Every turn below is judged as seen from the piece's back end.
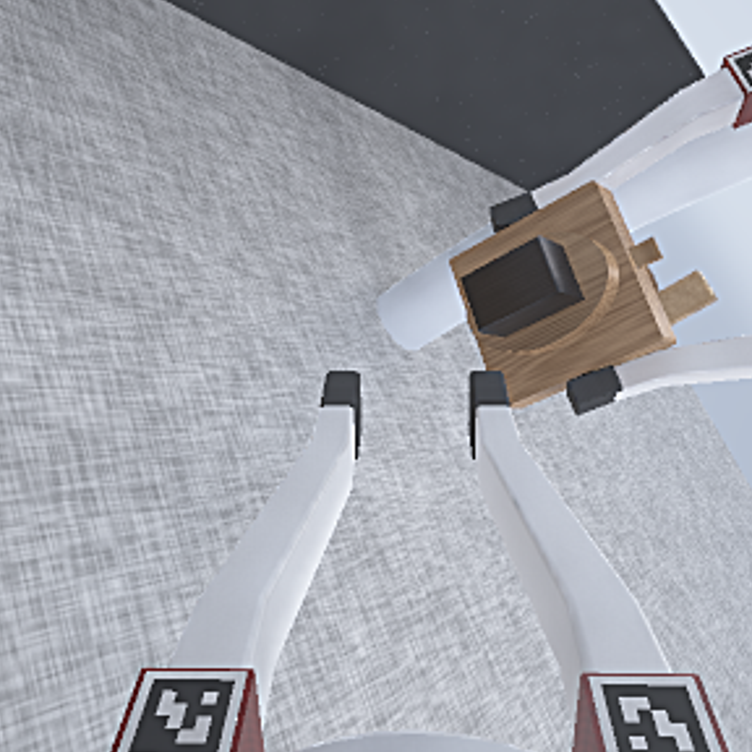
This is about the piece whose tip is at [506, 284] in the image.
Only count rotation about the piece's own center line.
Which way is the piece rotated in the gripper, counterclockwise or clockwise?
Counterclockwise
